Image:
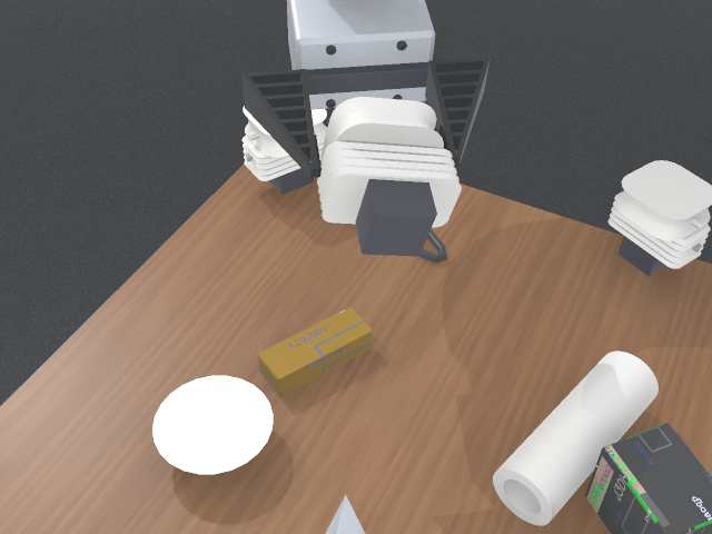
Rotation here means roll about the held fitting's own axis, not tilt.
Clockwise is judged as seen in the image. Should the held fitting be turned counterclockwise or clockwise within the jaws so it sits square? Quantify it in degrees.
11° counterclockwise
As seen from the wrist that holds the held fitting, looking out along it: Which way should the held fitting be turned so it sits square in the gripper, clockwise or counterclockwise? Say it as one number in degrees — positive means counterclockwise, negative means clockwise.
-11
